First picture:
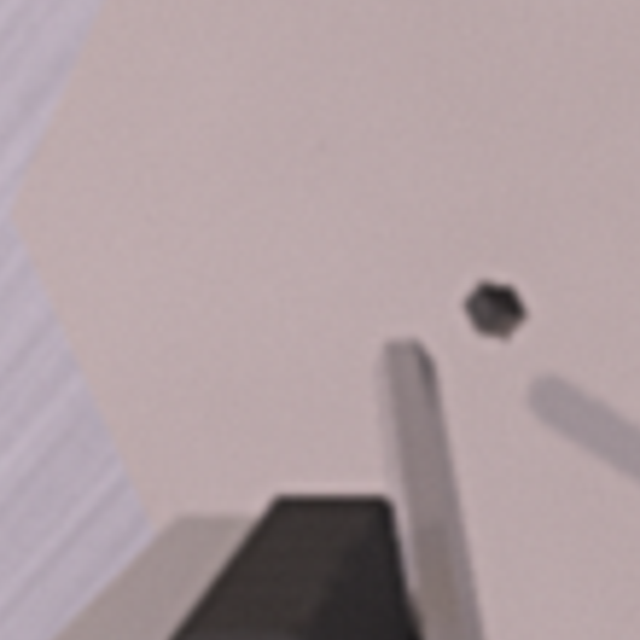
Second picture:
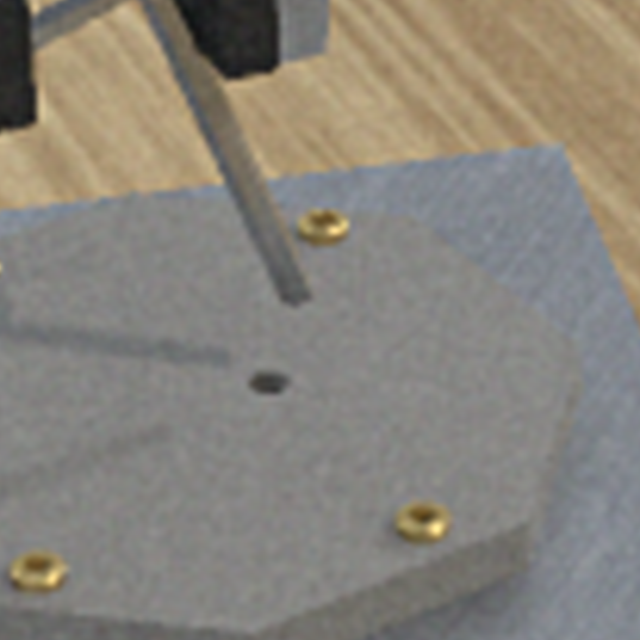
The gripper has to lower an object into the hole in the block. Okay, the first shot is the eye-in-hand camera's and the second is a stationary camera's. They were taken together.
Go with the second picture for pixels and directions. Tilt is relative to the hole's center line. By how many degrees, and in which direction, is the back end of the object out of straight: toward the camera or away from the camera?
3°, toward the camera

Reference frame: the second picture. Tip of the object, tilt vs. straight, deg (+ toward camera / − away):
-3°

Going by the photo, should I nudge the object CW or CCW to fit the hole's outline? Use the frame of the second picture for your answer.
Nudge it 12° CW.

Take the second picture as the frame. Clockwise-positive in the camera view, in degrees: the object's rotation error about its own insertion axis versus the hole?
-12°

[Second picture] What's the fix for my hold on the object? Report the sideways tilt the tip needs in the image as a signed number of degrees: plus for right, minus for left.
-18°
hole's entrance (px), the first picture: (495, 310)
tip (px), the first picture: (403, 362)
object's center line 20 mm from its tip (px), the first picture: (424, 502)
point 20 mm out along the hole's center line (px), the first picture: (420, 426)
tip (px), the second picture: (299, 296)
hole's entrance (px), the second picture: (269, 382)
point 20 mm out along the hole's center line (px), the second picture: (261, 225)
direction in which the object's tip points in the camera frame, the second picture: [0.35, 0.76, 0.54]
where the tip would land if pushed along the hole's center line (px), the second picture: (303, 376)
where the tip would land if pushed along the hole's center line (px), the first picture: (442, 307)

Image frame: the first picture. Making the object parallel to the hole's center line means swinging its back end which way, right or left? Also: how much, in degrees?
18° left

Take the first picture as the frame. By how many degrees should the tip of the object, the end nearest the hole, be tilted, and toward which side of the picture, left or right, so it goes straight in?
18° to the right
